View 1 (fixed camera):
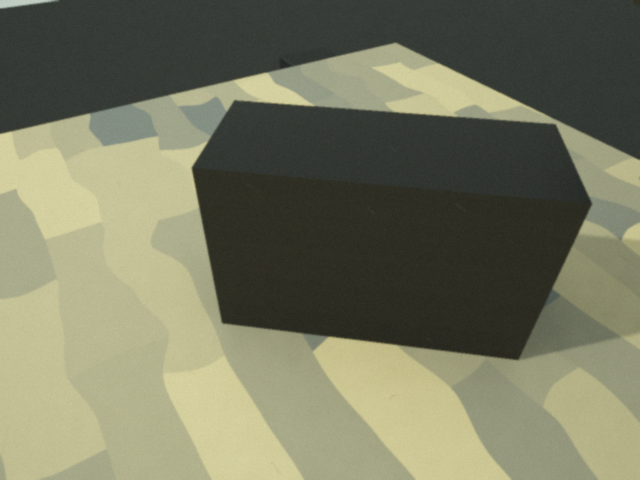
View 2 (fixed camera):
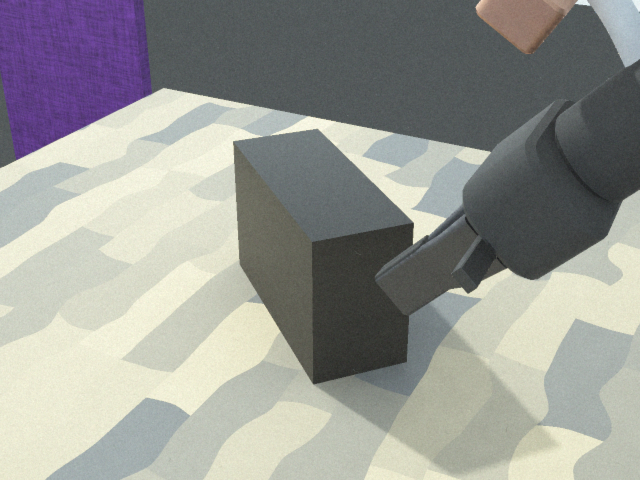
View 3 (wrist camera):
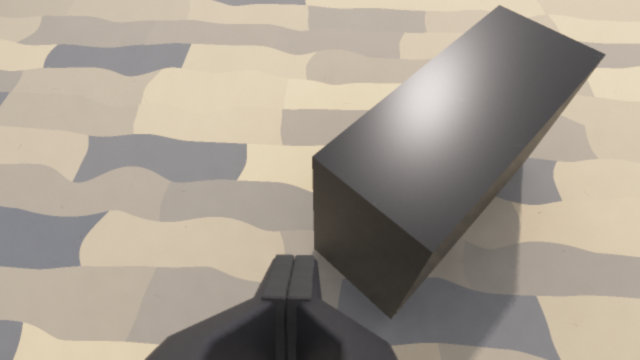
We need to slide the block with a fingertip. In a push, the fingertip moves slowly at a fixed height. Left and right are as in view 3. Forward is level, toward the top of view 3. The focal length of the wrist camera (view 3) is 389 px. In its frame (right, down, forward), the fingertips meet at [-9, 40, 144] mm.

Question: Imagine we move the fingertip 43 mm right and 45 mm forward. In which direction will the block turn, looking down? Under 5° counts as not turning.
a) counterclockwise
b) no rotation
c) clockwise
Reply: b
